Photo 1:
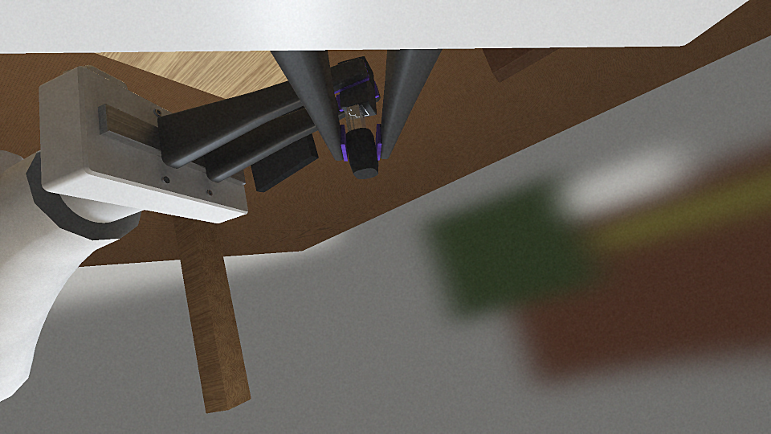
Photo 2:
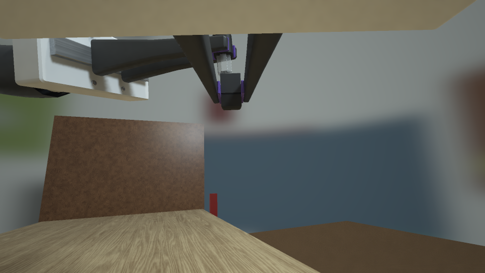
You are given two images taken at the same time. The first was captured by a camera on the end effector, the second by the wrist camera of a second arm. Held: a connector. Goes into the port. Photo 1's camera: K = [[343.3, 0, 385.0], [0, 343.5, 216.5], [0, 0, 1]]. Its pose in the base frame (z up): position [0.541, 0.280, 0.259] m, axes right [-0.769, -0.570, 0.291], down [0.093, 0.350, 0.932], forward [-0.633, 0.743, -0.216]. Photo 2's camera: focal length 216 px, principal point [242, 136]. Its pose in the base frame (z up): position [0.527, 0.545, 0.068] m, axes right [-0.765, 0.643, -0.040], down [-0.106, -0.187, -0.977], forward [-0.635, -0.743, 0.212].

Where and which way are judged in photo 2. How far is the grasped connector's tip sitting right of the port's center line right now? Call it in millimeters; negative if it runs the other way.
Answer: -4
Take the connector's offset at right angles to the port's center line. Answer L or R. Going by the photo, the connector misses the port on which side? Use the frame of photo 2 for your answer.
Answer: L
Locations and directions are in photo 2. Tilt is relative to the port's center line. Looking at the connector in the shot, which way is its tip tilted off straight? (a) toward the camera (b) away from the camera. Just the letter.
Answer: a
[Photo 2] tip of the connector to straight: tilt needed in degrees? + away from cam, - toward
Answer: +6°
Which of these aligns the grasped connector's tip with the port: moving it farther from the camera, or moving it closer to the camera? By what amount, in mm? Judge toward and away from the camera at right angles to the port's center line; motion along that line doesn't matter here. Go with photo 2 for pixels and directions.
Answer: Farther, 1 mm
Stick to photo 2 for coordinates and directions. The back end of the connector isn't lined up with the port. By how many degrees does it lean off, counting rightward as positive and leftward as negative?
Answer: -2°
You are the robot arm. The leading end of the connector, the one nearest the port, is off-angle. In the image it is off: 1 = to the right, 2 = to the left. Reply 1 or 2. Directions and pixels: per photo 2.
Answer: 1
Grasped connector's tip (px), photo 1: [355, 110]
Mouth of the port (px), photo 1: [359, 111]
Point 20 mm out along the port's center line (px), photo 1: [361, 144]
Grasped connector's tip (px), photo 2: [225, 73]
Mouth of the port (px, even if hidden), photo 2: [230, 75]
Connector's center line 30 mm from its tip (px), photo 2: [222, 39]
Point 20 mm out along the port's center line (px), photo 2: [229, 52]
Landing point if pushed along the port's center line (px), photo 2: [225, 75]
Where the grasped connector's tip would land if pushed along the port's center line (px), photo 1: [355, 108]
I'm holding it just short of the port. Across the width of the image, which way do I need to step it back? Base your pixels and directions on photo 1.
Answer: To the right.
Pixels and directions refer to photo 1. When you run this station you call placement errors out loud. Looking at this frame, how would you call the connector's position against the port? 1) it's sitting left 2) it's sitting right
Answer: 1
